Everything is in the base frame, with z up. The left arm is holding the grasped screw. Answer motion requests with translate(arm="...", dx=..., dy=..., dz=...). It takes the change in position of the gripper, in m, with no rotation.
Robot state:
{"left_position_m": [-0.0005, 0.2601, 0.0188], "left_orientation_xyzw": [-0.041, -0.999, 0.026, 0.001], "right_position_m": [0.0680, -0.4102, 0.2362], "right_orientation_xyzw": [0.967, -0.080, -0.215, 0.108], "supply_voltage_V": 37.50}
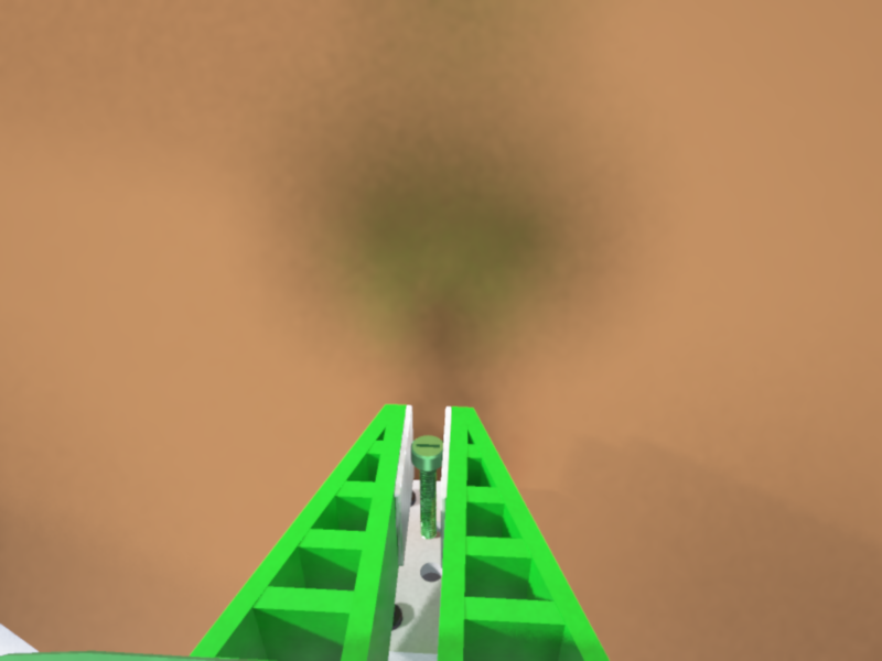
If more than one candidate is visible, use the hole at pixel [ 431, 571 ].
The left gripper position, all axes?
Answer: [-0.0005, 0.2601, 0.0188]
